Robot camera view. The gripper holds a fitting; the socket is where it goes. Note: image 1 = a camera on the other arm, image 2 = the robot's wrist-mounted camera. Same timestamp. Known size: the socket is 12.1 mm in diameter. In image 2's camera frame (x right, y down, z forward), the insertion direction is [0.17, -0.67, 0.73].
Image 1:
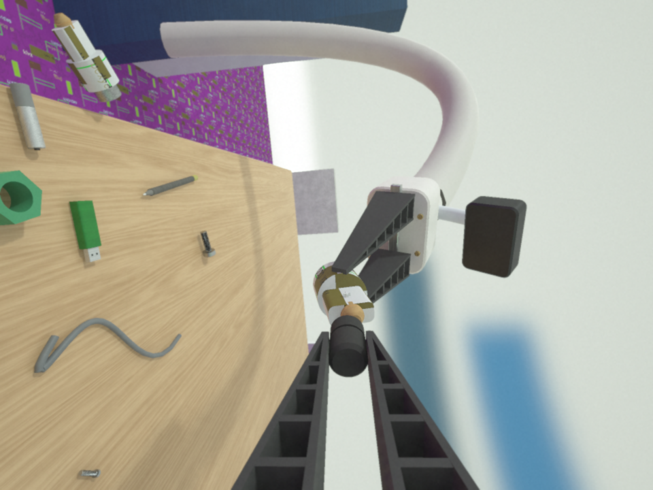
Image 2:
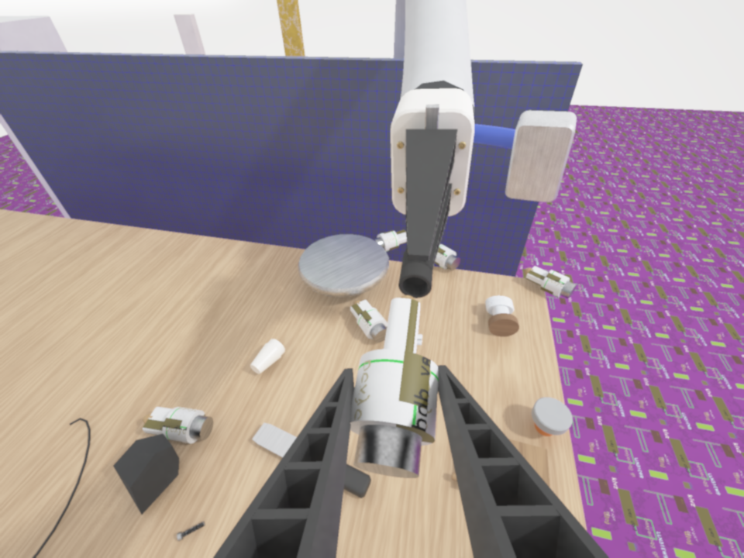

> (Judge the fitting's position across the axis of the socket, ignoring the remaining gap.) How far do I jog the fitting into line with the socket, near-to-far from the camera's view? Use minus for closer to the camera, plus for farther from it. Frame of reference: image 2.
+4.0 mm
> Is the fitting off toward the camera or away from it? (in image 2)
toward
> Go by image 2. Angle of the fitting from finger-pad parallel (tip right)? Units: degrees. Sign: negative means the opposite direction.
+10
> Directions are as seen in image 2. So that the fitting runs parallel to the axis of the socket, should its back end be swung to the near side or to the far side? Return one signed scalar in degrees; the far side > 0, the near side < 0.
-11
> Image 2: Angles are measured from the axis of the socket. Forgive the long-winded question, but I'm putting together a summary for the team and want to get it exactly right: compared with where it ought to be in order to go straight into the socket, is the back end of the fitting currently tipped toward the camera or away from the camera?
Away
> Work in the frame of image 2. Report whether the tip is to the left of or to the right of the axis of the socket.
Left
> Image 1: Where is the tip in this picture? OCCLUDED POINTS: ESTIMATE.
(355, 321)
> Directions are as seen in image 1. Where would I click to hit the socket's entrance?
(347, 330)
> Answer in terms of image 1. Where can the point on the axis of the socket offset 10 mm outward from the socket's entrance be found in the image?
(346, 319)
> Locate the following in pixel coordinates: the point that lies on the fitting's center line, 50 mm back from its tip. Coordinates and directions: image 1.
(336, 285)
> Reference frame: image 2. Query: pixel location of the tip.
(407, 299)
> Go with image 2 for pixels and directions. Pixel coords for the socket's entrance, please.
(414, 287)
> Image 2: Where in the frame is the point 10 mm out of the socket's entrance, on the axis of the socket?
(413, 302)
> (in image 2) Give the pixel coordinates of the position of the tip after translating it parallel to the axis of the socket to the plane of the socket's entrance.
(410, 279)
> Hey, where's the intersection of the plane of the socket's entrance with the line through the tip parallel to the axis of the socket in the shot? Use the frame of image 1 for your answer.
(356, 334)
